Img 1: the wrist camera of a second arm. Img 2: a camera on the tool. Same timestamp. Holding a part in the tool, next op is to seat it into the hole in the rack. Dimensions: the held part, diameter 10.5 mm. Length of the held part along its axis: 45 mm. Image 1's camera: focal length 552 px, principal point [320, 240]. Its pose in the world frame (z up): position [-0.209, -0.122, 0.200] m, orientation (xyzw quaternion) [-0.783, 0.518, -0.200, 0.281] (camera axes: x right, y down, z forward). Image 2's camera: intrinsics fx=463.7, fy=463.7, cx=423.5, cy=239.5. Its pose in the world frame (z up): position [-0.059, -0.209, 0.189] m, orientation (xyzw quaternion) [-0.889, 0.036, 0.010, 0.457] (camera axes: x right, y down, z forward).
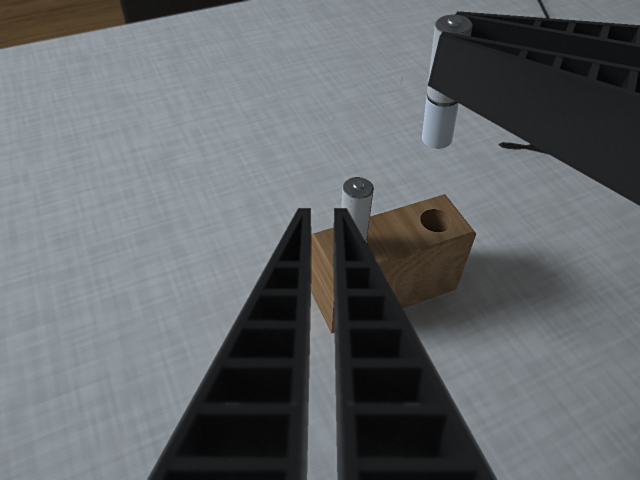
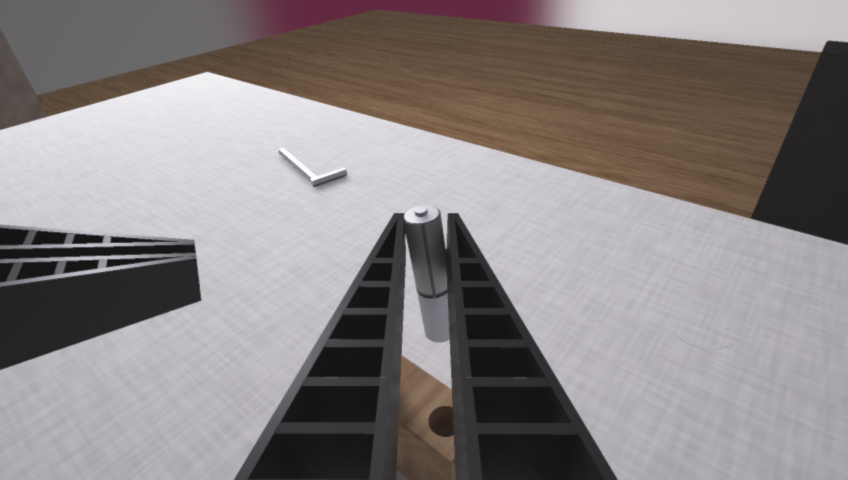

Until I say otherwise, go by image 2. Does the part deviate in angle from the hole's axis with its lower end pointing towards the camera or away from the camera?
Towards
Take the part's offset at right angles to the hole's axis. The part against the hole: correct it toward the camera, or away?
toward the camera
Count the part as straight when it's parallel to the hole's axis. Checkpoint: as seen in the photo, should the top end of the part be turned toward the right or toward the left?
right
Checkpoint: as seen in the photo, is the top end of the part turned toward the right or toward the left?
left
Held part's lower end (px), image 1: [437, 139]
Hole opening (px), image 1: [435, 220]
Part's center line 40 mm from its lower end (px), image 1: [452, 36]
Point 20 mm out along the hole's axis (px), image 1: [445, 184]
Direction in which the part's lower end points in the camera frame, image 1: [0.06, 0.60, 0.80]
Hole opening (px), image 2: [445, 420]
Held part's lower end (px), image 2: [441, 331]
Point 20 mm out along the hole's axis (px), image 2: [444, 385]
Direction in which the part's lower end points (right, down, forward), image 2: [0.14, 0.83, 0.54]
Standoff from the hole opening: 38.8 mm
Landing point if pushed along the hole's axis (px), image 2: [444, 404]
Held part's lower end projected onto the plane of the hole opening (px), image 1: [419, 215]
